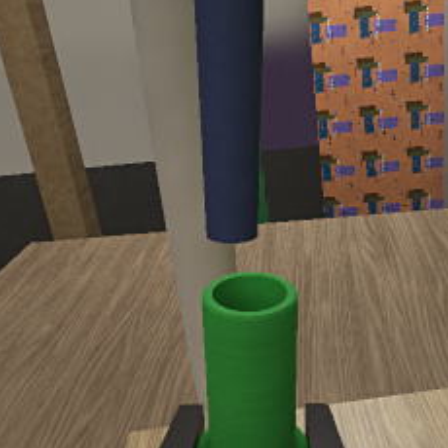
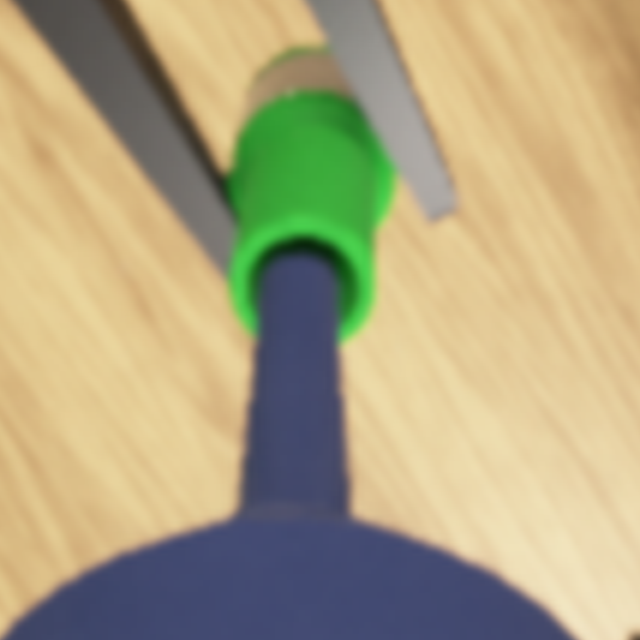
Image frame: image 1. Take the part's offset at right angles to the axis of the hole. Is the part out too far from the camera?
No
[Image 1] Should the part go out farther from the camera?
Yes
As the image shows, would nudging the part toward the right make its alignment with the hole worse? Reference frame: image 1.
No
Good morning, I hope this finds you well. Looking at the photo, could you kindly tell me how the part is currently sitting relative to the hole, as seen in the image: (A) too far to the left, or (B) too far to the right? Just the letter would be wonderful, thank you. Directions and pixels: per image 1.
A
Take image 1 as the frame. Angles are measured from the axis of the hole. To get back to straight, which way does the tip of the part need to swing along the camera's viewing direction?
Away from the camera
